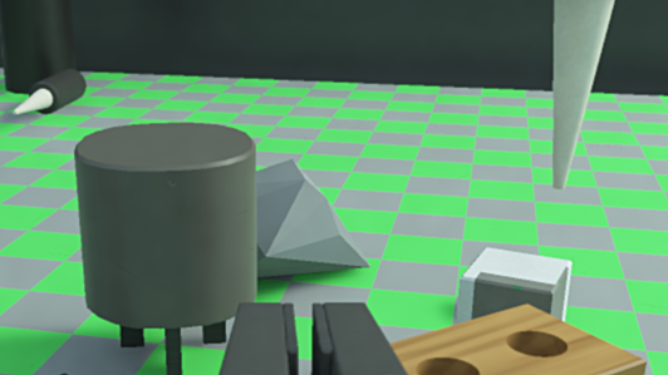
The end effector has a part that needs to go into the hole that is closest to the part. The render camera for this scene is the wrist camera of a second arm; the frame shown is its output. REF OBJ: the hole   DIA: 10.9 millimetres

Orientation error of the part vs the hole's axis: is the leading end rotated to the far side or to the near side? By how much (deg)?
2 deg to the near side

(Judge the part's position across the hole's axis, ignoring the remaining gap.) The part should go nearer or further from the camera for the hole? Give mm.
Nearer, 3 mm.

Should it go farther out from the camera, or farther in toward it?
Farther in toward the camera, 3 mm.

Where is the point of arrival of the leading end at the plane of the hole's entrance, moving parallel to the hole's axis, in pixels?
(541, 336)

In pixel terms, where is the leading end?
(558, 187)

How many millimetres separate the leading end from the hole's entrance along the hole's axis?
29 mm

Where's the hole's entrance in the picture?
(536, 343)

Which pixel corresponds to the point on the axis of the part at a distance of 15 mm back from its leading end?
(569, 102)
